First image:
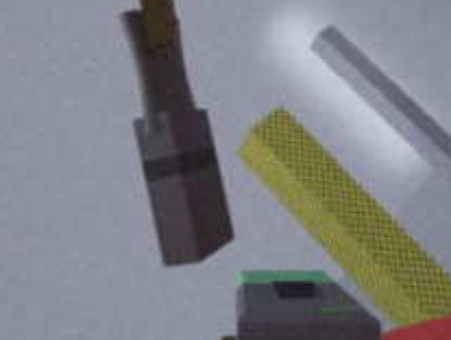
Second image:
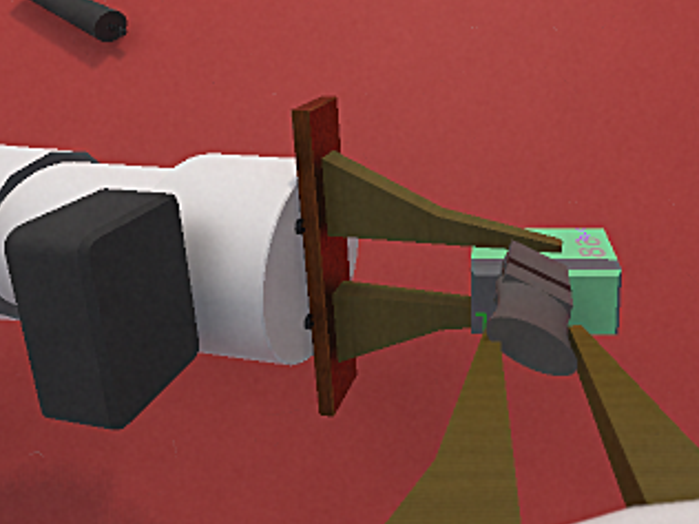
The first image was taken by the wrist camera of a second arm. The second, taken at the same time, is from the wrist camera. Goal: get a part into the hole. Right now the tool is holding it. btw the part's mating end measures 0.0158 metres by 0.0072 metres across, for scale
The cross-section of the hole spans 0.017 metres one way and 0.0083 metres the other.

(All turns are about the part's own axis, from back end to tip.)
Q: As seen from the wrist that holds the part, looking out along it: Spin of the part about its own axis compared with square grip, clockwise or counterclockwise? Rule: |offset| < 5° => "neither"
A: Clockwise
